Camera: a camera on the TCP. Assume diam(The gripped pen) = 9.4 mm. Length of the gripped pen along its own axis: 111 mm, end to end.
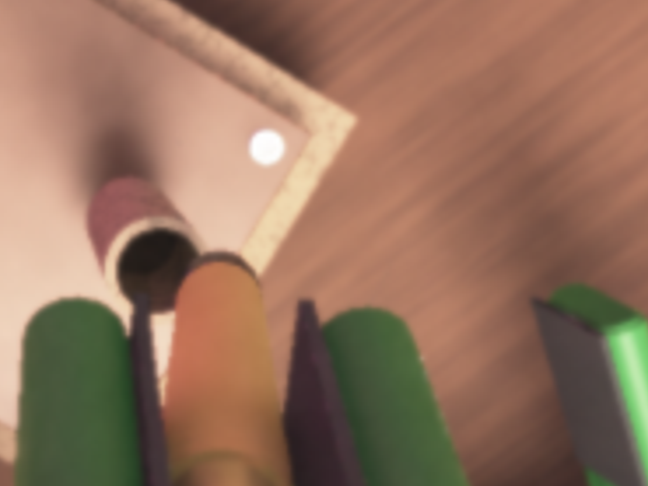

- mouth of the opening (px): [159, 271]
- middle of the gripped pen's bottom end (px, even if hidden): [219, 289]
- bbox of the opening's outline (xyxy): [115, 227, 202, 314]
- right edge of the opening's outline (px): [202, 270]
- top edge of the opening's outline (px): [159, 227]
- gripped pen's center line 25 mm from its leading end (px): [220, 328]
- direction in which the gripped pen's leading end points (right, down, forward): [0.04, -0.06, 1.00]
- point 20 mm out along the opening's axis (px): [175, 298]
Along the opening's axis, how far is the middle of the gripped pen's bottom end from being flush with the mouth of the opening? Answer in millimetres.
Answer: Unclear from nearly end-on: roughly 5 to 27 mm. A side view would settle it.
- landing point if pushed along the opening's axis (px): [207, 273]
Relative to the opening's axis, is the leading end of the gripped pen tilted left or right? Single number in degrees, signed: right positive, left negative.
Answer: +7.0
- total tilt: 7.0 degrees
